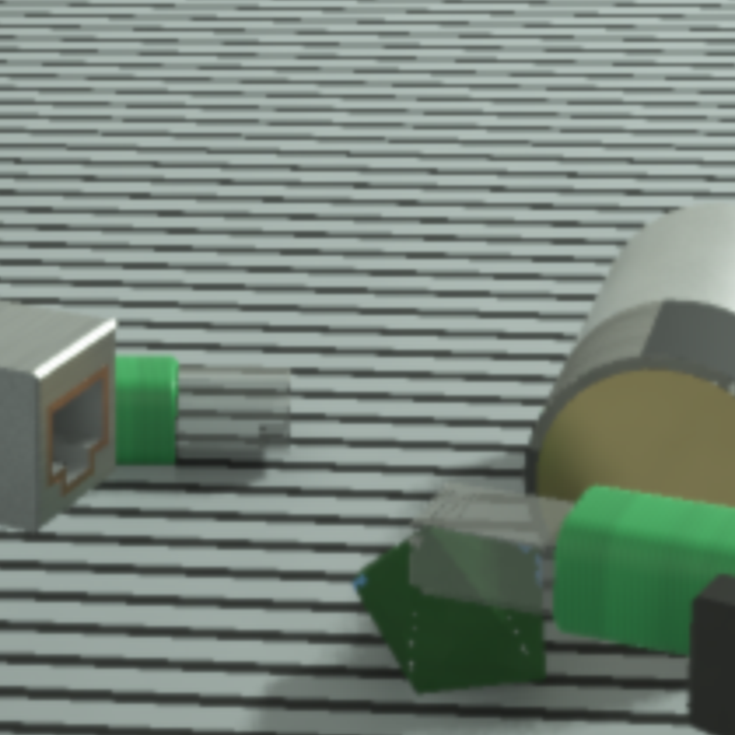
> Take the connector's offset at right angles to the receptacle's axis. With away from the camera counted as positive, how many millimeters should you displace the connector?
-2 mm
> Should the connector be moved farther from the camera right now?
No
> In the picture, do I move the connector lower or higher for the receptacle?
Move it higher in the picture.
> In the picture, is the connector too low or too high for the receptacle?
It's too low in the picture.
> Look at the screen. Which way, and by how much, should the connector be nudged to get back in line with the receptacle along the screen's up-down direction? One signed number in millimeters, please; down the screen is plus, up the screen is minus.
-4 mm
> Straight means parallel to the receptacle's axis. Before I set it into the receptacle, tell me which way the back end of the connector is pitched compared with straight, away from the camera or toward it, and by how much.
Away from the camera by 3°
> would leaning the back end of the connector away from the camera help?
no
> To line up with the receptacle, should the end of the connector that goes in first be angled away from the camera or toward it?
away
